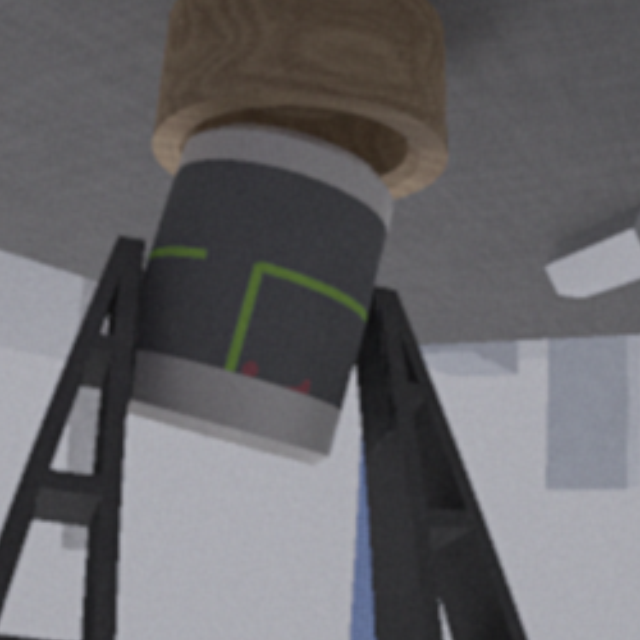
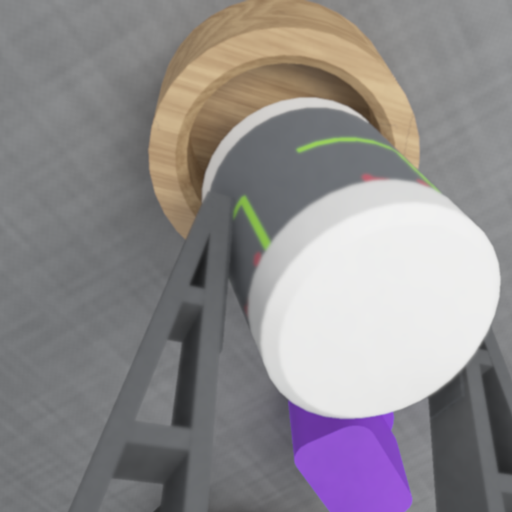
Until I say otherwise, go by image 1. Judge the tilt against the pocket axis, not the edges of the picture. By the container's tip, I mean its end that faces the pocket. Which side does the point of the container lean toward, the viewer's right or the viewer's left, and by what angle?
The viewer's right, 12°
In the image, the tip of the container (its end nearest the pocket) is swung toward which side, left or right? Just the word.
right
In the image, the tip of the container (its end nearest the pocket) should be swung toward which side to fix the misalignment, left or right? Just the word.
left
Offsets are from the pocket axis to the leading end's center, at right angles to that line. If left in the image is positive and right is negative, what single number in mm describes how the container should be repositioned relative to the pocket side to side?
-1 mm
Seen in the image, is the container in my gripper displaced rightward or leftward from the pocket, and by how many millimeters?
Leftward, 1 mm
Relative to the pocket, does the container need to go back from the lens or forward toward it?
Back from the lens, 3 mm.
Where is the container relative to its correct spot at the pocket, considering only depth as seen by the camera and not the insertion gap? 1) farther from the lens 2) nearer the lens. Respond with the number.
2
